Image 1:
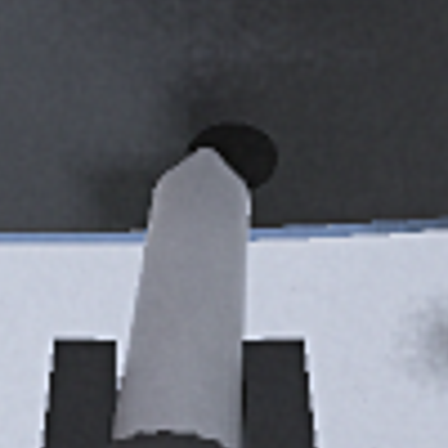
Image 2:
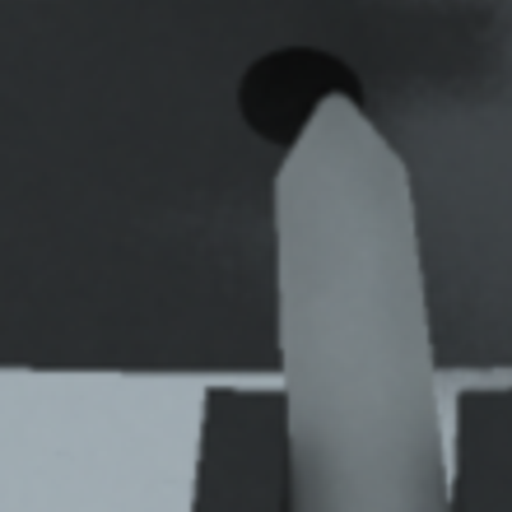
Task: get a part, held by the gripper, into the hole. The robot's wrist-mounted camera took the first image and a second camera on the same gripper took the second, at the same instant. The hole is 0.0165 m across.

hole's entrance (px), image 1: (231,160)
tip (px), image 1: (206,157)
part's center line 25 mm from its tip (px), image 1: (197,240)
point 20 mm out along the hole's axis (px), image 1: (235,235)
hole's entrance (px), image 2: (301,99)
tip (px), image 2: (335,107)
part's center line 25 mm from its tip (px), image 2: (347,249)
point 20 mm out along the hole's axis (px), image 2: (294,198)
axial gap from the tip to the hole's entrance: 0.4 mm
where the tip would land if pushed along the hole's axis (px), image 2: (335,105)
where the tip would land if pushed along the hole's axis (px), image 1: (205,156)
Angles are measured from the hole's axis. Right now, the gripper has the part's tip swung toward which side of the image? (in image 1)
Right
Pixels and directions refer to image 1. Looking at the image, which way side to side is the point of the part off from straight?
Right
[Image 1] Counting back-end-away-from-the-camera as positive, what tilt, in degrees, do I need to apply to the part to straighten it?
6 degrees
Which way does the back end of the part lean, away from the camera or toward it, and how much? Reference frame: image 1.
Toward the camera, 6 degrees.
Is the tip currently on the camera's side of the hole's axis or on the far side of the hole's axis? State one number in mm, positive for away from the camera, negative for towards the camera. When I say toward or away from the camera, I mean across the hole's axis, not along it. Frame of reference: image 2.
0.7
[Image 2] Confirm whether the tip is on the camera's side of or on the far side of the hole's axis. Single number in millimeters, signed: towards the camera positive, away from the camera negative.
-0.7
